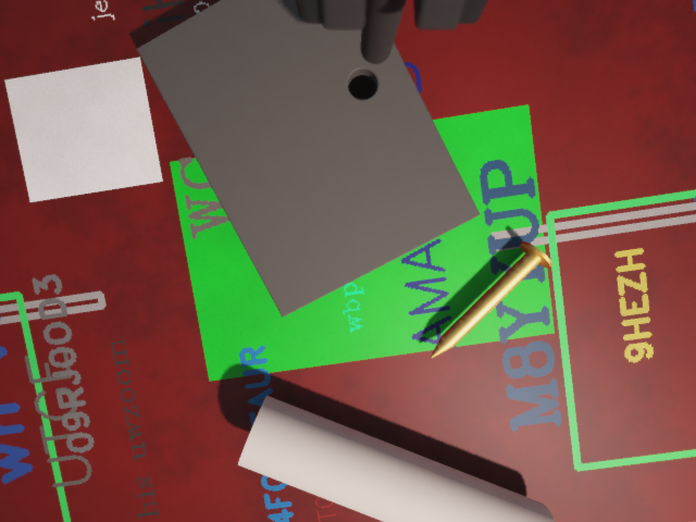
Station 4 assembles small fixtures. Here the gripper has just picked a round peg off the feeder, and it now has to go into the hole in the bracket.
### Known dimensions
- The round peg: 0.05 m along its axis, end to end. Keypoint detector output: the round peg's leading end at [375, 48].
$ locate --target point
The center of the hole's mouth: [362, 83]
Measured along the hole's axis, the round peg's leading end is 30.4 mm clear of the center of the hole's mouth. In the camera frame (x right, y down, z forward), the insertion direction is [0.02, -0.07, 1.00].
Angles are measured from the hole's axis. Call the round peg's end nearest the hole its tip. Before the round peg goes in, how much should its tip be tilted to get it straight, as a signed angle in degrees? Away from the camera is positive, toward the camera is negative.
-6°
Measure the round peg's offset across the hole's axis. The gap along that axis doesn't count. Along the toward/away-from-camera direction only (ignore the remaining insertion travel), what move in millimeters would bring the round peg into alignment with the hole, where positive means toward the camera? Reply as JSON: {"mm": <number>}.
{"mm": -3.9}
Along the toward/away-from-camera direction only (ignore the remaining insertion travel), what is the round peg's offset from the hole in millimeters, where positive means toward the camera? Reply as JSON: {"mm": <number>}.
{"mm": 3.9}
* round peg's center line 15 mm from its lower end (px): [381, 17]
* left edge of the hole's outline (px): [347, 82]
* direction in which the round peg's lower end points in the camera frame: [0.02, -0.19, 0.98]
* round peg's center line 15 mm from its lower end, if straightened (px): [381, 6]
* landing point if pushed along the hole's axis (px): [368, 98]
